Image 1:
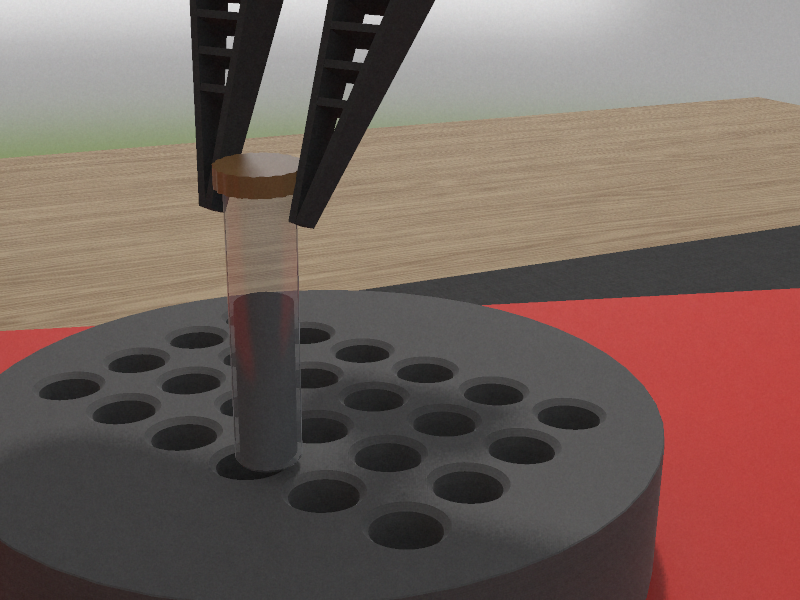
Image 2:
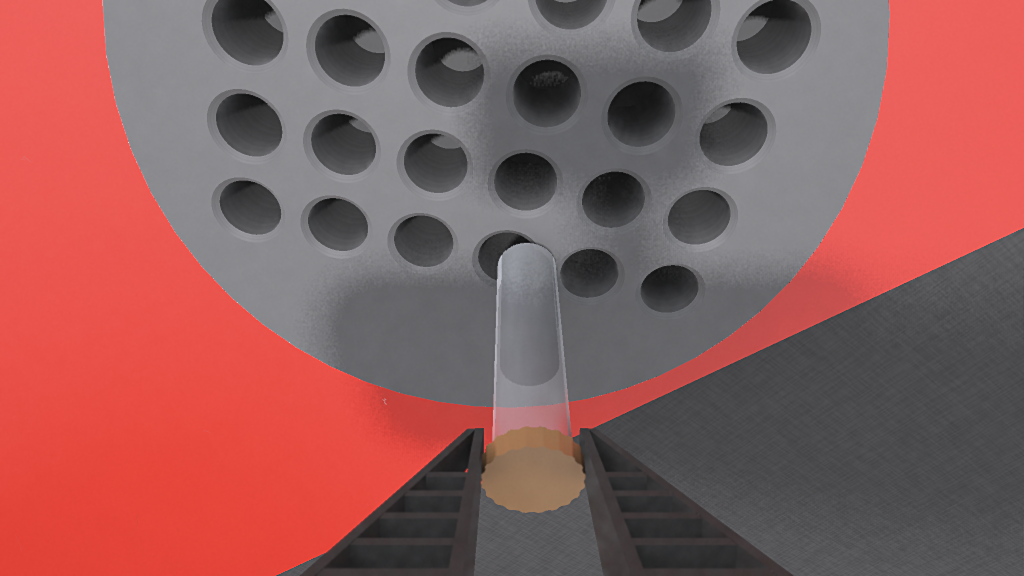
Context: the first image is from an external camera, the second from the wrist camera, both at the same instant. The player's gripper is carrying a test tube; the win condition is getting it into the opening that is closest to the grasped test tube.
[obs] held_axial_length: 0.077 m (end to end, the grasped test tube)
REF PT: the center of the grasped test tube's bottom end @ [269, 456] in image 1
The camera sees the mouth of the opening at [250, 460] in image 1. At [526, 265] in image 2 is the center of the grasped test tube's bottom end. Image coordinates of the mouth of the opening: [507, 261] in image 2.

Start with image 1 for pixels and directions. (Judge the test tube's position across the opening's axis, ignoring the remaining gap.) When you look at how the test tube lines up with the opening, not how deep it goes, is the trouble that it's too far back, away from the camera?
No
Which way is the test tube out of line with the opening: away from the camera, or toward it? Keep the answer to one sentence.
It is out of line toward the camera.
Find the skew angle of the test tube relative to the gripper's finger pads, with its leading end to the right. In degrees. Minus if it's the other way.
0
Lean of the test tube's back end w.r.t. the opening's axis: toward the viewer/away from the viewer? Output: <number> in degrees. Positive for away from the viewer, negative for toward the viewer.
-3
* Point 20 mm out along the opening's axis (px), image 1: [247, 389]
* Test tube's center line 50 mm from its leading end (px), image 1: [262, 274]
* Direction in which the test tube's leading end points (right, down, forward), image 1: [-0.02, 0.92, 0.38]
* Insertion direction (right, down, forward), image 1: [-0.01, 0.94, 0.33]
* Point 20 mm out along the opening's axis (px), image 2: [504, 299]
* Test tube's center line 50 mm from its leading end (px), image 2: [530, 386]
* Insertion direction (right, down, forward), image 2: [0.03, -0.56, 0.83]
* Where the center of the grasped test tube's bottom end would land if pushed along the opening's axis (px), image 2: [526, 261]
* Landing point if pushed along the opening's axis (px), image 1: [269, 465]
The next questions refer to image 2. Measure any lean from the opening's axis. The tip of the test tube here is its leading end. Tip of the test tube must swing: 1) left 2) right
2
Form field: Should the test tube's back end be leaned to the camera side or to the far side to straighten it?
The back end should be leaned 2° to the camera side.
